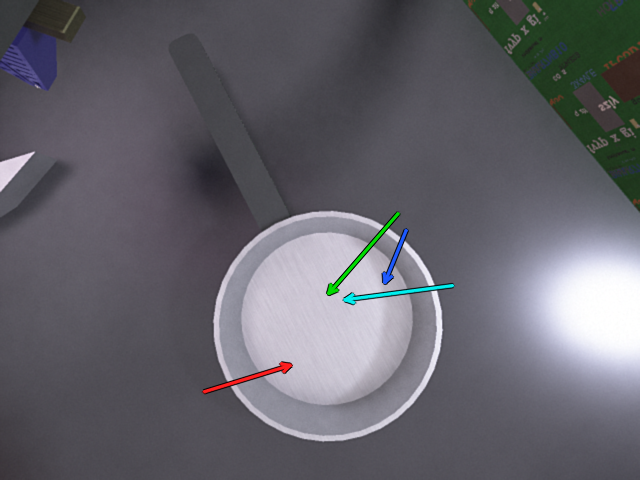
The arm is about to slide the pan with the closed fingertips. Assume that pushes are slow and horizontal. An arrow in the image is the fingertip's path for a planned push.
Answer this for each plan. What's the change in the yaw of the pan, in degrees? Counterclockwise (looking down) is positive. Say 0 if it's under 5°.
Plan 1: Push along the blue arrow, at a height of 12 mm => -10
